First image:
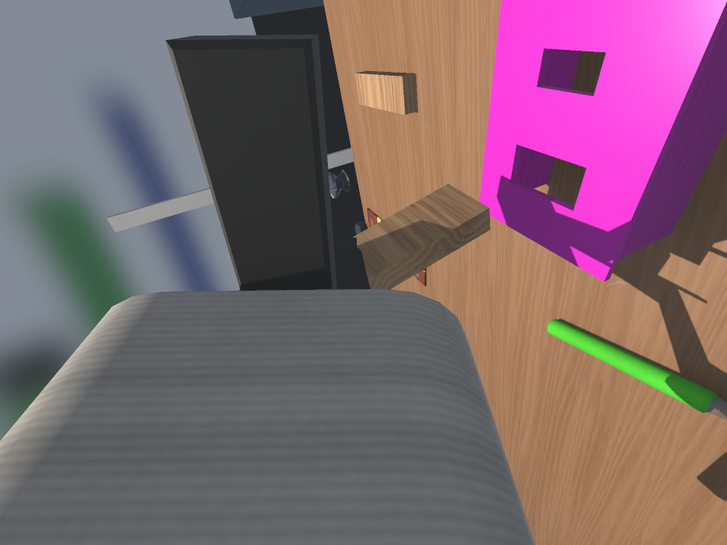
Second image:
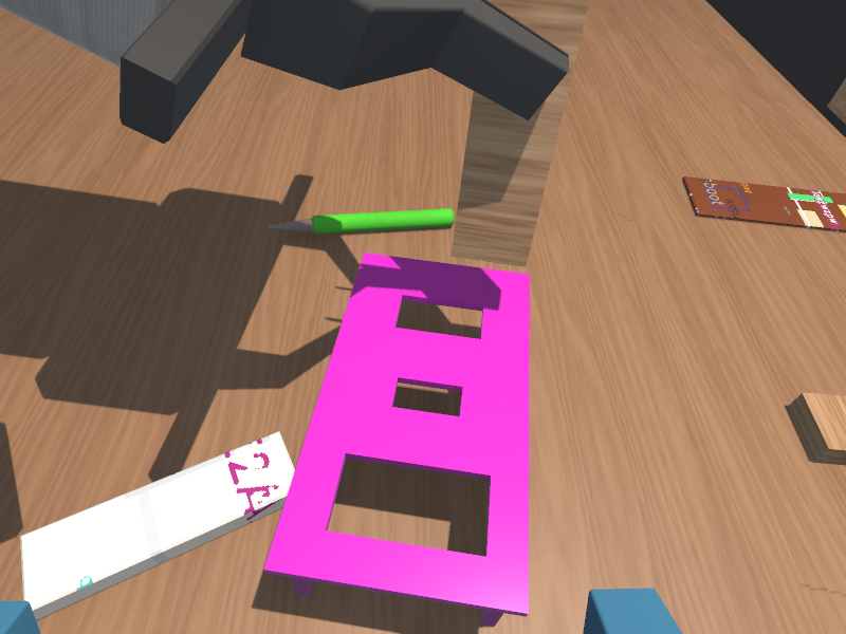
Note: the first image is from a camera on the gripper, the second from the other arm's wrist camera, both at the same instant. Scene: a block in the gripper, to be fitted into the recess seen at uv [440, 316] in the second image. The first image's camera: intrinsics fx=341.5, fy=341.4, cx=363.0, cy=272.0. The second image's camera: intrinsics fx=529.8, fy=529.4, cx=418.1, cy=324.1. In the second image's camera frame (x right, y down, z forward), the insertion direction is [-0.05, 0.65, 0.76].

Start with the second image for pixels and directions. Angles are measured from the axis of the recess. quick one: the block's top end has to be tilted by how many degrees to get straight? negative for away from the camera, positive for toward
+11°

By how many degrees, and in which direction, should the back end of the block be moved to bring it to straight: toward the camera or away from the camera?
11°, toward the camera
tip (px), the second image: x=488, y=253

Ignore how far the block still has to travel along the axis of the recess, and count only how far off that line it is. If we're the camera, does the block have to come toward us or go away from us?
toward us

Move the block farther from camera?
No
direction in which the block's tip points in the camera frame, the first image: [0.86, -0.50, 0.15]
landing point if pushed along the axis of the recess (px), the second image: x=479, y=300
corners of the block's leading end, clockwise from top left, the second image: x=453, y=241, x=525, y=251, x=525, y=267, x=450, y=256
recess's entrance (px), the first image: x=543, y=176
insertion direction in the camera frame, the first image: [0.89, -0.36, 0.28]
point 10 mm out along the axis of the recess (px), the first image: x=517, y=185
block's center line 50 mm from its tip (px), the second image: x=526, y=48
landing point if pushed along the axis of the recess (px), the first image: x=512, y=189
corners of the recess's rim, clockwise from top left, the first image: x=516, y=144, x=586, y=167, x=573, y=210, x=510, y=182
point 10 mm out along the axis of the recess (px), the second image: x=443, y=291
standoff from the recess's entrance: 18.1 mm

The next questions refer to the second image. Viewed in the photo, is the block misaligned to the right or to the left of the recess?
Right

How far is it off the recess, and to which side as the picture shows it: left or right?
10.5 mm to the right
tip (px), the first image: x=468, y=205

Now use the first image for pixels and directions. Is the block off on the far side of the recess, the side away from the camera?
Yes
